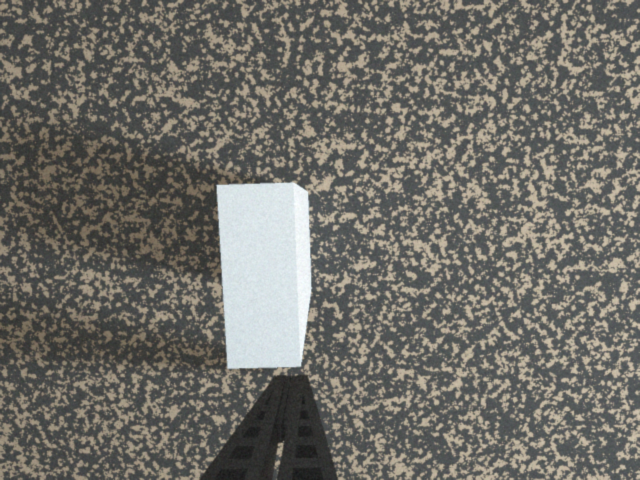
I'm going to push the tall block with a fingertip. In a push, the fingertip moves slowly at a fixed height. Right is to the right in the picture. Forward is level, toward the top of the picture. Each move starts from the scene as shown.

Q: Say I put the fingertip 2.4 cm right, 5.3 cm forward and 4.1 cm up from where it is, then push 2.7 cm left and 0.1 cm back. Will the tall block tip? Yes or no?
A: Yes

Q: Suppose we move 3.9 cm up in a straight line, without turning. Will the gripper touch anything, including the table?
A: No

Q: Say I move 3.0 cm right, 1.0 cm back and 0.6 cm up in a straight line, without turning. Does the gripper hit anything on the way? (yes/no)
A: no
